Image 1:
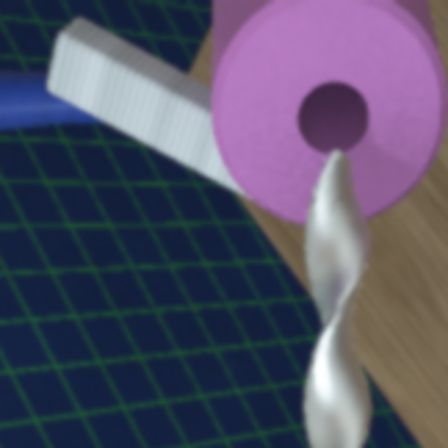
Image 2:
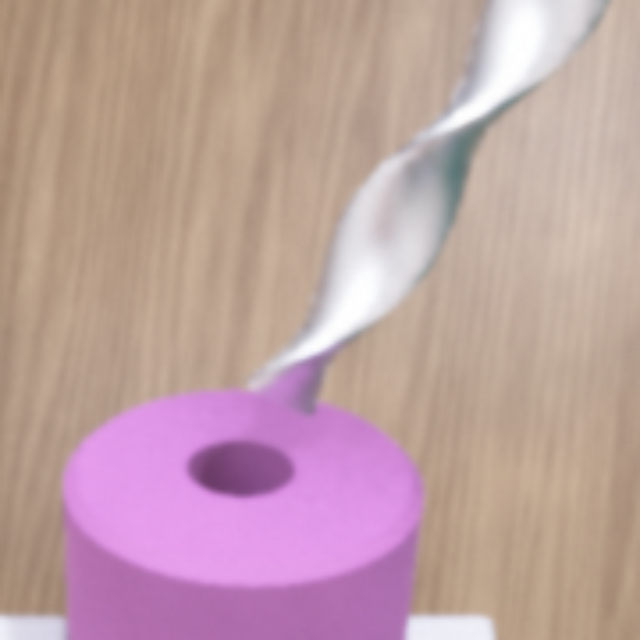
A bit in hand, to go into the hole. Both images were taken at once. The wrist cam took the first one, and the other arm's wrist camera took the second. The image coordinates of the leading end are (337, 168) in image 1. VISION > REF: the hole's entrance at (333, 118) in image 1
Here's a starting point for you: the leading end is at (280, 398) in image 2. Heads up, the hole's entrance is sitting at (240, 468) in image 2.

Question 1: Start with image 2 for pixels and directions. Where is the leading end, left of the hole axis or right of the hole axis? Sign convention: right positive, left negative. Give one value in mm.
2.7

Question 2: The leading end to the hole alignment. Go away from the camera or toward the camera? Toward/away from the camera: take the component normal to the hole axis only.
toward

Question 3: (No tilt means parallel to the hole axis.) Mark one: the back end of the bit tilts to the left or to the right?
right

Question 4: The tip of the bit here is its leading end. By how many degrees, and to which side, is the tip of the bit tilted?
30.3° to the left

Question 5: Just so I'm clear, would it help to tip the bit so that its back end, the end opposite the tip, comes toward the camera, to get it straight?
Yes

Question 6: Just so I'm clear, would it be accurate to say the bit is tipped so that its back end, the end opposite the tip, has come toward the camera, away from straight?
No

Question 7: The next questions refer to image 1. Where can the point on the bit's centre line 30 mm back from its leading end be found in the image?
(338, 429)

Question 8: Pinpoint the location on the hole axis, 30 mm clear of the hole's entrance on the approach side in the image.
(348, 265)

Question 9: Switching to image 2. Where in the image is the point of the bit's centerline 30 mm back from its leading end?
(527, 29)

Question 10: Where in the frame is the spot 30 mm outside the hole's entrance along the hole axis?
(258, 63)

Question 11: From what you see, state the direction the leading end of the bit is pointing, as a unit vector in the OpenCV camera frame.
[-0.52, 0.78, 0.35]

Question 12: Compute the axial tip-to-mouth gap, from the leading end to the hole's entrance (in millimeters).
5.1 mm

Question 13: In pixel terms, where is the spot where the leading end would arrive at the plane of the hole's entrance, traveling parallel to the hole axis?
(276, 458)

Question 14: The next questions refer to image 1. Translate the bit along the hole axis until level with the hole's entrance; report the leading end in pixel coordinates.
(335, 146)
